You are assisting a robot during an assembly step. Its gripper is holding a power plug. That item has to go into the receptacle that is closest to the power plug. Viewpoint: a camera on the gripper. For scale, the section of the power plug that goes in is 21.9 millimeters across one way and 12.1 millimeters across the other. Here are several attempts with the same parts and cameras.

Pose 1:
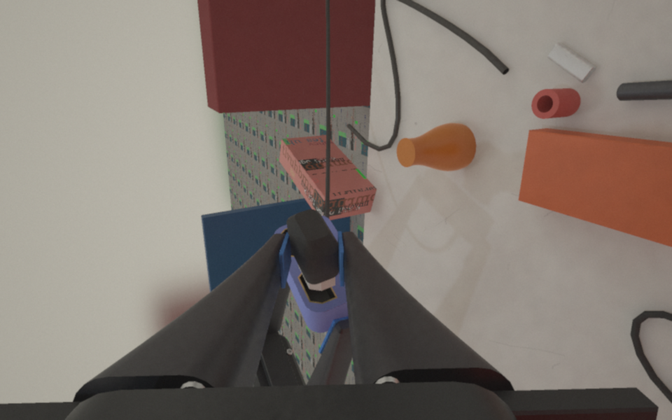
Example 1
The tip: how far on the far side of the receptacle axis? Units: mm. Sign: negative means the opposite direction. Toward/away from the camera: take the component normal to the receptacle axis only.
0.0

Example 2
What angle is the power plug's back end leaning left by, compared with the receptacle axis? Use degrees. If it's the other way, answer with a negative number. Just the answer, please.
0

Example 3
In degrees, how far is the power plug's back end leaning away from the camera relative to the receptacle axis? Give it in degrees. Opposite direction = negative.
0

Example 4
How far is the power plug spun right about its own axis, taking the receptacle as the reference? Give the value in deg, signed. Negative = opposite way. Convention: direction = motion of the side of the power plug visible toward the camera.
0

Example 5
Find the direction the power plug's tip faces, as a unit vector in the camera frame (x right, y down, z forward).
[0.02, 0.72, 0.69]

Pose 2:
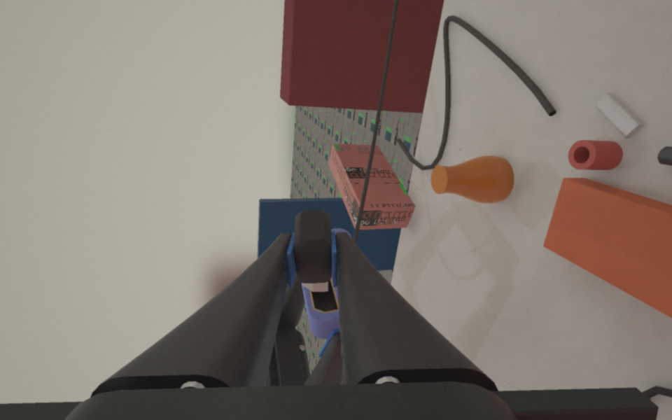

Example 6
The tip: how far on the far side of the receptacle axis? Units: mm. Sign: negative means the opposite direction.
-4.9

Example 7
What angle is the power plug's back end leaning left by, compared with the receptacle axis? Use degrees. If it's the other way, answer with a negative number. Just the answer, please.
0

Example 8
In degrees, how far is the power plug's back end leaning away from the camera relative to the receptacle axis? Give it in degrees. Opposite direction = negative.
0

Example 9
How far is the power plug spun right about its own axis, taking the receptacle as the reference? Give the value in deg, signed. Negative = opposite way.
-11

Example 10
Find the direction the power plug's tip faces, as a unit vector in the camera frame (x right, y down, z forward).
[0.01, 0.72, 0.69]
